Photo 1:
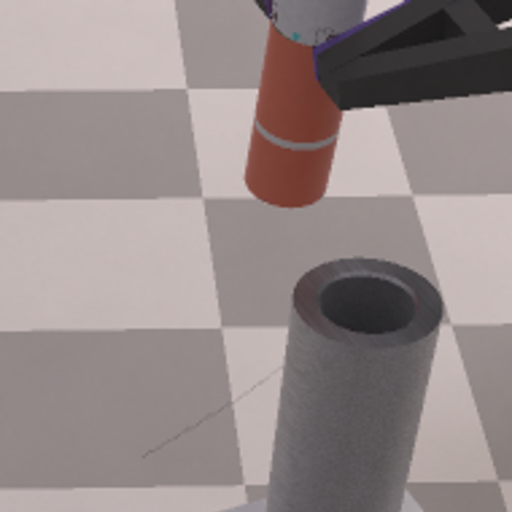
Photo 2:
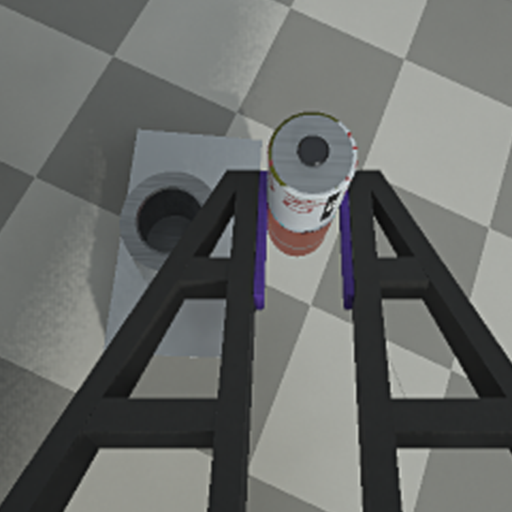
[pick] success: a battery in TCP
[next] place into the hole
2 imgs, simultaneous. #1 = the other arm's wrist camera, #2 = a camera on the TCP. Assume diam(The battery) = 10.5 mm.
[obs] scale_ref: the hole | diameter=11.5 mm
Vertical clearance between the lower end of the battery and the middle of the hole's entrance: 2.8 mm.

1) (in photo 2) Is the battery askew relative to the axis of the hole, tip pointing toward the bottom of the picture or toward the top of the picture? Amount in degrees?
0°
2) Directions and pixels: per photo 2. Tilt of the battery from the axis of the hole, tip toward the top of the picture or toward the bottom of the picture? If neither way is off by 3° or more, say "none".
none
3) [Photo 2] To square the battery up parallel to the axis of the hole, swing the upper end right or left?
Right
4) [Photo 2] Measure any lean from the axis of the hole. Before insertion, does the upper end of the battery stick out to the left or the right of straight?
left
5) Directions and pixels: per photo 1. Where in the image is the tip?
(285, 183)
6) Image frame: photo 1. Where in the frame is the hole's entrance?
(367, 301)
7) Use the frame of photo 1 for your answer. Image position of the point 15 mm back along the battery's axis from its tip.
(305, 79)
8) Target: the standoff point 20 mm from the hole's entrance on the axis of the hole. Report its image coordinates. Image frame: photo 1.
(393, 150)
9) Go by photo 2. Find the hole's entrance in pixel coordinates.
(171, 219)
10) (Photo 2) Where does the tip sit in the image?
(297, 226)
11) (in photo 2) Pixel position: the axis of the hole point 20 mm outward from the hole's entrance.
(167, 193)
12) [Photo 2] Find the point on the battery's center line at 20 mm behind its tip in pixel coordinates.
(302, 201)
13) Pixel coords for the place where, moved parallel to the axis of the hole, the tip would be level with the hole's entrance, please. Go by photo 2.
(294, 229)
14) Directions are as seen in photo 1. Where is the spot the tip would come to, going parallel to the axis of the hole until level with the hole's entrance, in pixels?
(283, 202)
